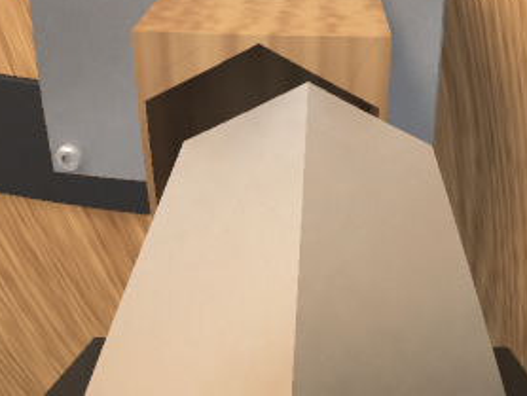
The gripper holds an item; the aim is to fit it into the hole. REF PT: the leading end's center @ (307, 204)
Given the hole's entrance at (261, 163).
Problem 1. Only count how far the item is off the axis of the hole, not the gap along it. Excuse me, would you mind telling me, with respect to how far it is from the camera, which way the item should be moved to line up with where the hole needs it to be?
Nearer the camera
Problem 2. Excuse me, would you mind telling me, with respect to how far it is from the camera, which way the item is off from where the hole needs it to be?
Too far from the camera
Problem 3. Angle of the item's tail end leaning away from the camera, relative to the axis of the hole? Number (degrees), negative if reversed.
0.0
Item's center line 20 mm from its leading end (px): (303, 295)
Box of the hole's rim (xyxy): [146, 50, 378, 255]
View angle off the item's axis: 36.2°
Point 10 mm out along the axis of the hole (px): (255, 199)
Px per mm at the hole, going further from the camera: 5.2
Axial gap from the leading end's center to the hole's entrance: 0.8 cm
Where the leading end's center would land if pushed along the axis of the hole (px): (308, 176)
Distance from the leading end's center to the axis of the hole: 0.8 cm
